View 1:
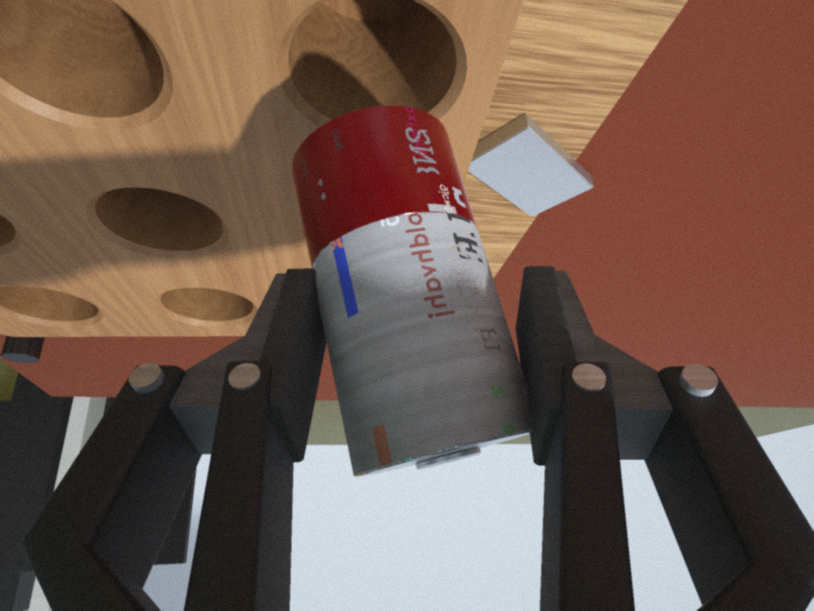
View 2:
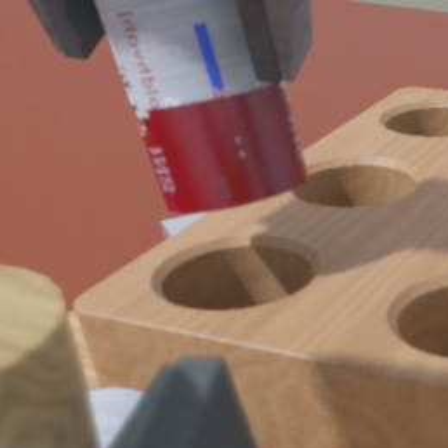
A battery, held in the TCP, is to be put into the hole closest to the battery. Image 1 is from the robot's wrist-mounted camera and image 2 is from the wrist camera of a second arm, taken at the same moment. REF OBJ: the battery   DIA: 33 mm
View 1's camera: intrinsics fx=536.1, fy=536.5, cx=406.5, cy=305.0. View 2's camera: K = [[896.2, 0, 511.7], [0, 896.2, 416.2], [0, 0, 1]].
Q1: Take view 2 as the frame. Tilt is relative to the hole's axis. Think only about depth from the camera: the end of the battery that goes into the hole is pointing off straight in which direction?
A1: Toward the camera
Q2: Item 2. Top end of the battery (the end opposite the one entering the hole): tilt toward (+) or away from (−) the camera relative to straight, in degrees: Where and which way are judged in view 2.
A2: -11°
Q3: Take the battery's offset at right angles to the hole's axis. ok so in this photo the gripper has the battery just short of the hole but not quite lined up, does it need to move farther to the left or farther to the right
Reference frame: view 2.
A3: farther to the left
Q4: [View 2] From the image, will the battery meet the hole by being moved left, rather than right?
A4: Yes
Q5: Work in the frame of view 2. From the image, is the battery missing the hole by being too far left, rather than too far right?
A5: No
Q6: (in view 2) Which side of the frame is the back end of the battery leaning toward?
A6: Left
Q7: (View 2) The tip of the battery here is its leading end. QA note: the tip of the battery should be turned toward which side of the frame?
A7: Left
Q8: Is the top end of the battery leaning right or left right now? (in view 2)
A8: Left
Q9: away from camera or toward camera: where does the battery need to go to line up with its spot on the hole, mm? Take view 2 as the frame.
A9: toward camera, 4 mm
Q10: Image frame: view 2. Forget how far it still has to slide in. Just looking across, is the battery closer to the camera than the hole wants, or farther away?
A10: farther away
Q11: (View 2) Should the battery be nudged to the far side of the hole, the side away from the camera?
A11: No
